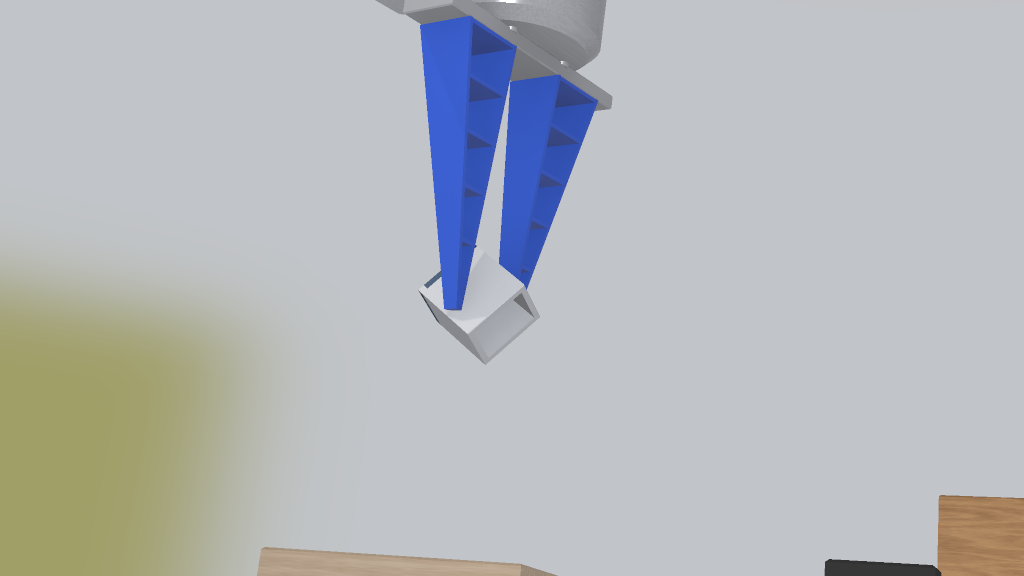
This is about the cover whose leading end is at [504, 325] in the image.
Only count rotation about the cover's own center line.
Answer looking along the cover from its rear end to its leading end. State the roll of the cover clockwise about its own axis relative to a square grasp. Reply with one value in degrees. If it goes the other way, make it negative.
-25.2
